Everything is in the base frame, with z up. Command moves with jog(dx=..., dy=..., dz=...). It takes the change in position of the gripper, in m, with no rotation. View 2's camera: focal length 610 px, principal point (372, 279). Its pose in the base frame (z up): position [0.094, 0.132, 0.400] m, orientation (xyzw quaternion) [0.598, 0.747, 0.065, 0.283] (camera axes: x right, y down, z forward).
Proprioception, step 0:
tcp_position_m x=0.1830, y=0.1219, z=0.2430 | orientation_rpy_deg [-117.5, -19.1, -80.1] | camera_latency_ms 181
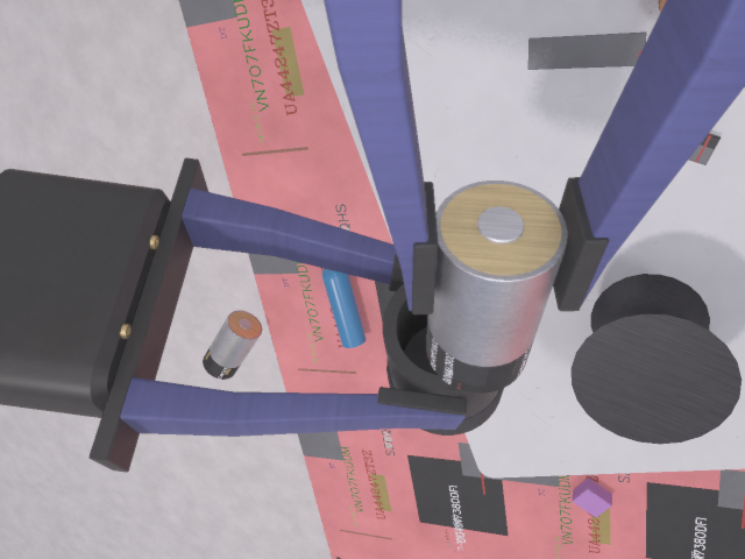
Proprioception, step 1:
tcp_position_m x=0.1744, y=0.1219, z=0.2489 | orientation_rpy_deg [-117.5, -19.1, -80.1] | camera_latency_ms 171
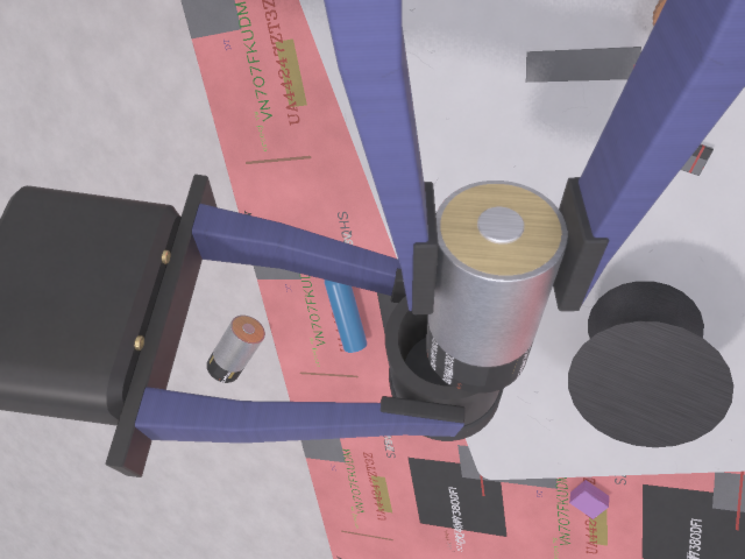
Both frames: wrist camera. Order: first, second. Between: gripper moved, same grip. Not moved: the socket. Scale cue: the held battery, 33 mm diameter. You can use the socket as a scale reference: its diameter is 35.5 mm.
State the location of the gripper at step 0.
x=0.1830, y=0.1219, z=0.2430

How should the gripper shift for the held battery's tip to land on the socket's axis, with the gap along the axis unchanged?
jog(dx=-0.0031, dy=-0.0114, dz=-0.0044)
